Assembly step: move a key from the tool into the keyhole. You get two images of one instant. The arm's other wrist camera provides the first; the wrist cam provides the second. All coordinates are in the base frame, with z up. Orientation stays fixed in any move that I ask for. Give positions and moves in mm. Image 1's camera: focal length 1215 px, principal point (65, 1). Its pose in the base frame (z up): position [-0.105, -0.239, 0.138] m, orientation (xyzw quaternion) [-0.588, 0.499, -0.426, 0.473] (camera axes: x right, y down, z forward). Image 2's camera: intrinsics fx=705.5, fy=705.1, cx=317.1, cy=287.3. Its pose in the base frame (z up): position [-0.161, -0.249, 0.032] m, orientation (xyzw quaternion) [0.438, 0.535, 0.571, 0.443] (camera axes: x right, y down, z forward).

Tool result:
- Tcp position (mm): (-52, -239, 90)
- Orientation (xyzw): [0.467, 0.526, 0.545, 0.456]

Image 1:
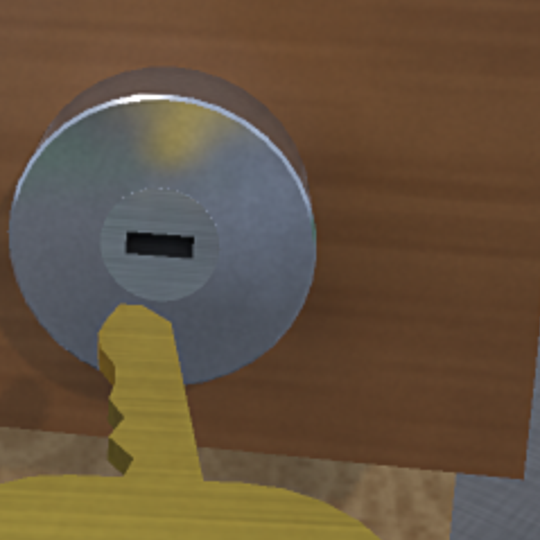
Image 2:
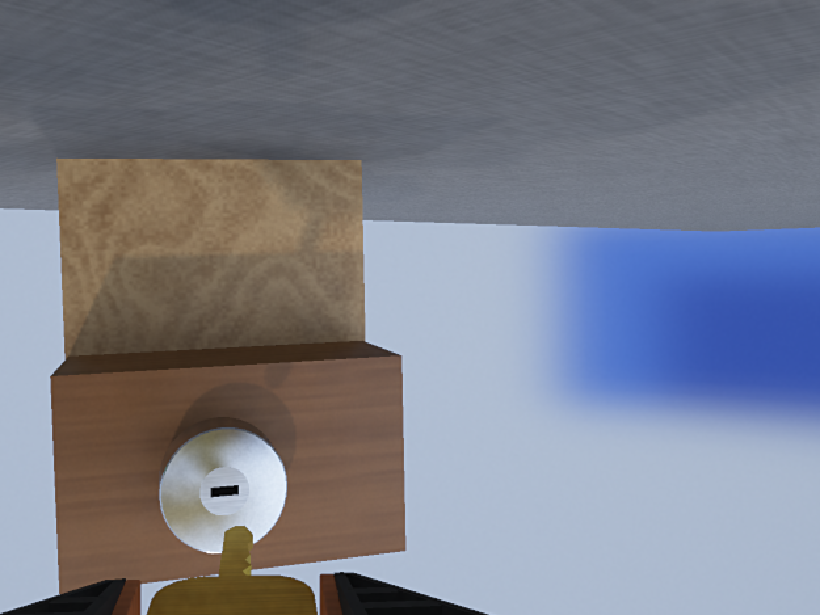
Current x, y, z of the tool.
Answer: (-52, -239, 90)
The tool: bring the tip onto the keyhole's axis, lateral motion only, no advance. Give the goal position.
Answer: (-52, -240, 88)
